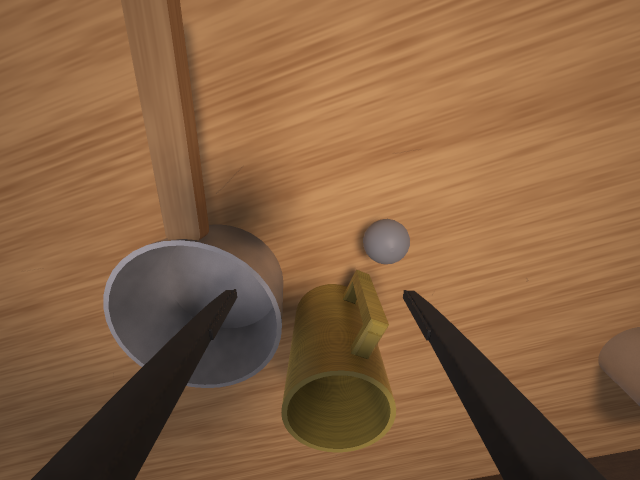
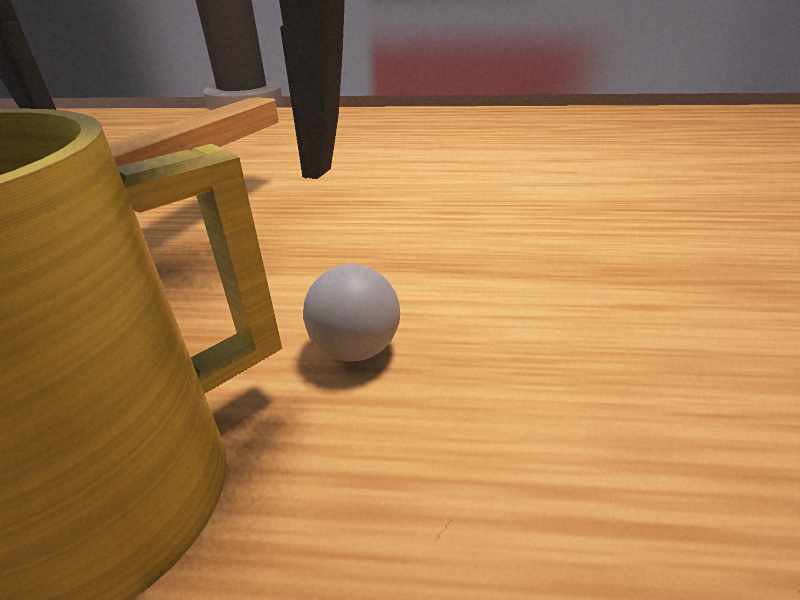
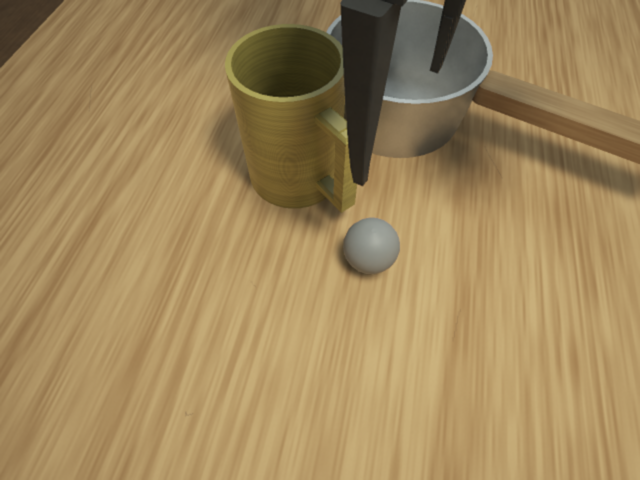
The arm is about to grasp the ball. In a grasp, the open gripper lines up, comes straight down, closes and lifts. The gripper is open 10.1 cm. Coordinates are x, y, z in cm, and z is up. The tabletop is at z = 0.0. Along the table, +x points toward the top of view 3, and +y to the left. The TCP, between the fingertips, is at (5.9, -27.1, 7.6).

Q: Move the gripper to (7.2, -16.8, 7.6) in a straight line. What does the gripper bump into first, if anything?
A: The mug
